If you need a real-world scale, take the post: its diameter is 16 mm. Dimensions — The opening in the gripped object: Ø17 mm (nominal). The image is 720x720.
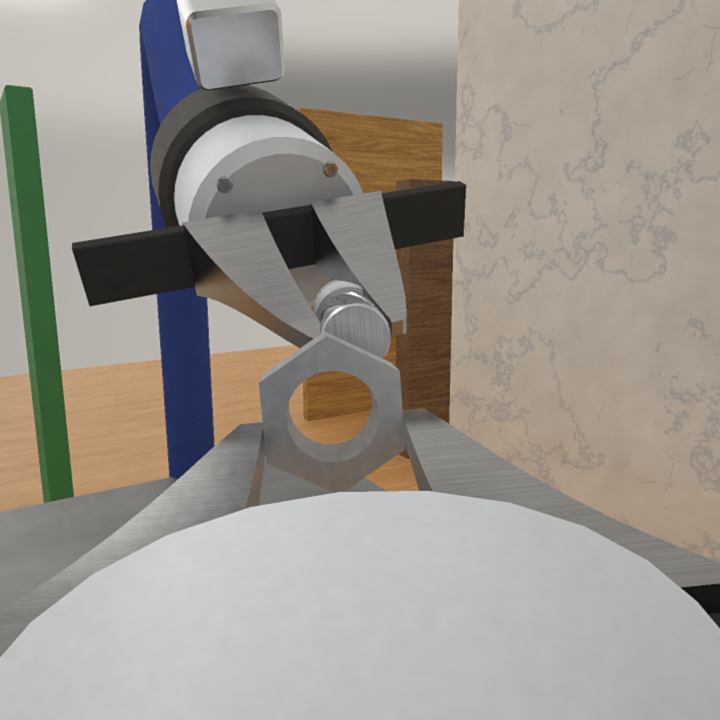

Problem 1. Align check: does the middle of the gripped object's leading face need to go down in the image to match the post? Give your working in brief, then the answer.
Leading end at (330, 403), post at (356, 338)
Gap along the axis ≈ 11.0 mm
Pushed straight on, it lands at (329, 390)
Its miss has a component of 51.7 px down in the image
Scale that way ≈ 4.46 px/mm
Offset = 51.7 / 4.46 = 11.6 mm
Answer: no
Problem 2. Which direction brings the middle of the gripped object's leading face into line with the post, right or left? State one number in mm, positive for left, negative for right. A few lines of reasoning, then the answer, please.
Leading end at (330, 403), post at (356, 338)
Gap along the axis ≈ 11.0 mm
Pushed straight on, it lands at (329, 390)
Its miss has a component of 26.7 px left
Scale that way ≈ 4.55 px/mm
Offset = 26.7 / 4.55 = 5.9 mm
Answer: -5.9
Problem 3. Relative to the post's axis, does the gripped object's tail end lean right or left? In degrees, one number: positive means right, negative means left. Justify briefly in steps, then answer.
Leading end at (330, 403)
10 mm back along its center line: (332, 412)
If it were straight, that would be at (331, 416)
The difference has a component of 0.8 px right
At about 5.31 px/mm, that's 0.8 / 5.31 = 0.2 mm
Its tail end leans asin(0.2 / 10) = 1° that way, so its leading end points left
Answer: +1
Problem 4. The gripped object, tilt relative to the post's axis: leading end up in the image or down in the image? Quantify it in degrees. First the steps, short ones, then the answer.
Leading end at (330, 403)
10 mm back along its center line: (332, 412)
If it were straight, that would be at (331, 416)
The difference has a component of 3.8 px up in the image
At about 5.13 px/mm, that's 3.8 / 5.13 = 0.7 mm
Its tail end leans asin(0.7 / 10) = 4° that way, so its leading end points down in the image
Answer: down, 4°
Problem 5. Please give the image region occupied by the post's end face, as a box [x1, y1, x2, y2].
[322, 305, 388, 371]
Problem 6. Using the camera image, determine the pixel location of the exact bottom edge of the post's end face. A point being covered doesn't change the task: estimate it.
(356, 371)
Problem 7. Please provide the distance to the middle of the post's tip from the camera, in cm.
13.7 cm
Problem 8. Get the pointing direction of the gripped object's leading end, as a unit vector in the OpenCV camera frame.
[-0.08, -0.11, 0.99]
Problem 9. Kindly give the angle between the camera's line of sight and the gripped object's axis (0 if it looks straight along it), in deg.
11°
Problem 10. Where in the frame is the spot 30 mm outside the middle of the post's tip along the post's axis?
(366, 365)
